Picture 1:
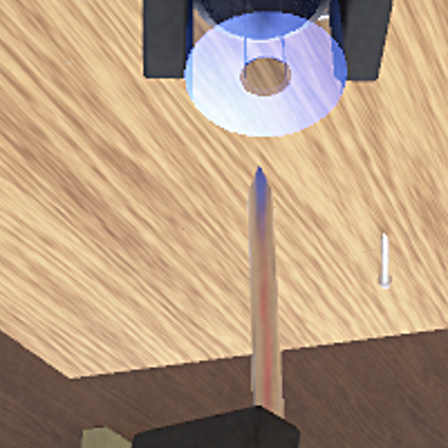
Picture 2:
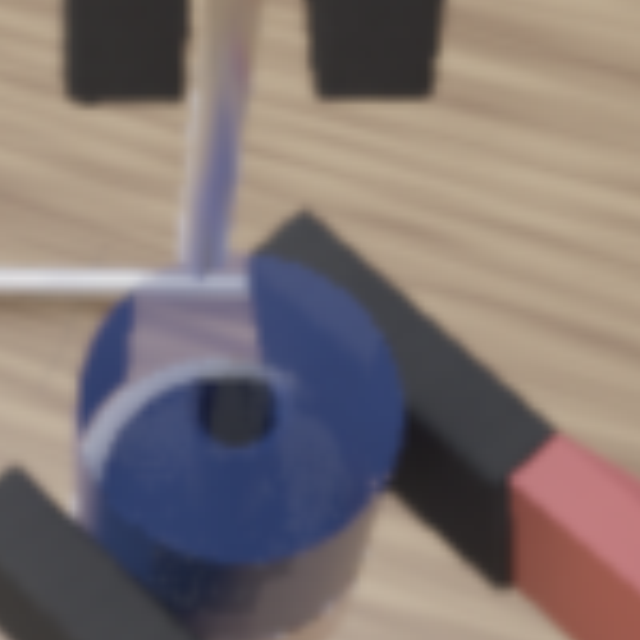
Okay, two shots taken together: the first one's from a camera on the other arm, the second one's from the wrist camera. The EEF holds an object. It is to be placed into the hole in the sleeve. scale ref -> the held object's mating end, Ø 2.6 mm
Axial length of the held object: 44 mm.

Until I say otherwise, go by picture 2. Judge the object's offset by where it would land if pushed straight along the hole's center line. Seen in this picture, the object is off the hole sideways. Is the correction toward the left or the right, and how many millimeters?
Toward the right, 3 mm
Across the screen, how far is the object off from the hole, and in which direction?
3 mm to the left
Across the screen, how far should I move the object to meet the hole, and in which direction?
3 mm to the right
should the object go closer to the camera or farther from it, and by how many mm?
closer to the camera, 3 mm
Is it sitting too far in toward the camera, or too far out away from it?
Too far out away from it
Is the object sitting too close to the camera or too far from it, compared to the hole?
Too far
